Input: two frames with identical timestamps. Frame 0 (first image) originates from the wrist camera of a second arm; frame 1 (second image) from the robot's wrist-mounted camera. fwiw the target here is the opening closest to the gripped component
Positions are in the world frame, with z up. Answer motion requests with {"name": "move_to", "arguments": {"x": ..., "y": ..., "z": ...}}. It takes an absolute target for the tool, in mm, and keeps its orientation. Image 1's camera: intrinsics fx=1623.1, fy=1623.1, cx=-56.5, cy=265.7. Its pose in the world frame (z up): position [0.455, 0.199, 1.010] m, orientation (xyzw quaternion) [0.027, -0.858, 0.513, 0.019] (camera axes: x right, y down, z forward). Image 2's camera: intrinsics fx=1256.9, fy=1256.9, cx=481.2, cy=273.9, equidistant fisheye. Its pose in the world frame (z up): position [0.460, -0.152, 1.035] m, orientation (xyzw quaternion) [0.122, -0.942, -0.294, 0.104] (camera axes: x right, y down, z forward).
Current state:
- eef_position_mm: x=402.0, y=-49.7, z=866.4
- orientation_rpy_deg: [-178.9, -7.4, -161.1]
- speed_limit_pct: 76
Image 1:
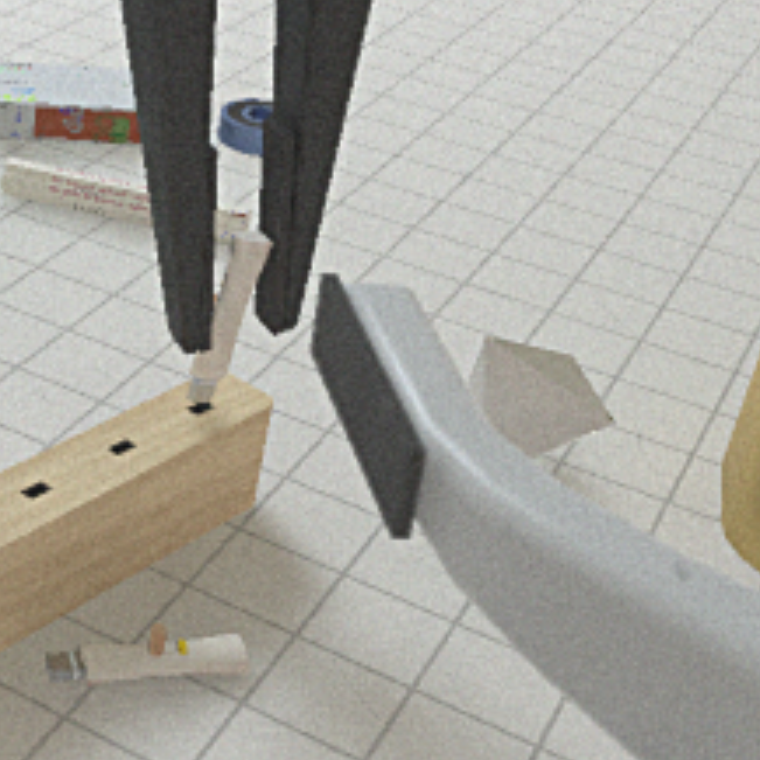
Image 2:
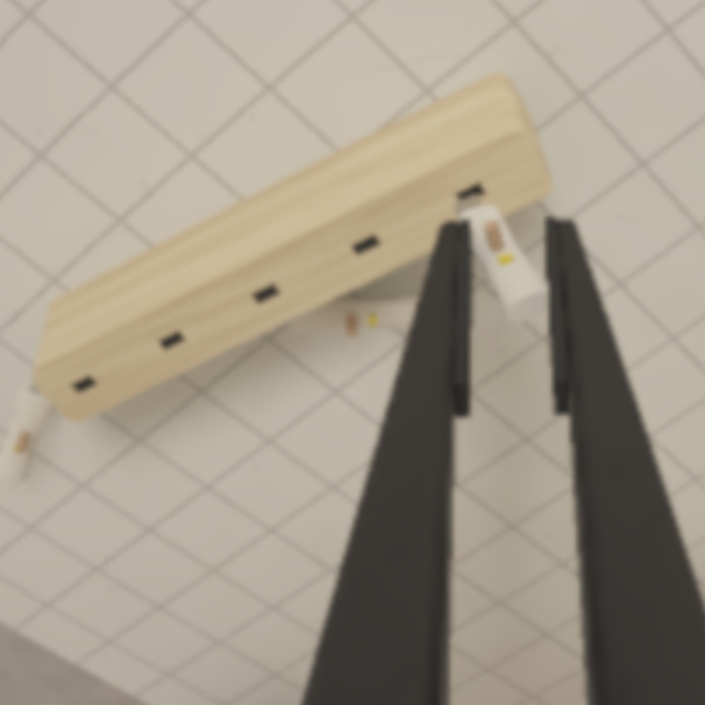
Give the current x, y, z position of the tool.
x=402.0, y=-49.7, z=866.4
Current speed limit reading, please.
76%
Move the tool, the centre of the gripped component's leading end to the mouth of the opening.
{"name": "move_to", "arguments": {"x": 401.2, "y": -50.5, "z": 864.2}}
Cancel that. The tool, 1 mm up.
{"name": "move_to", "arguments": {"x": 402.0, "y": -49.7, "z": 867.4}}
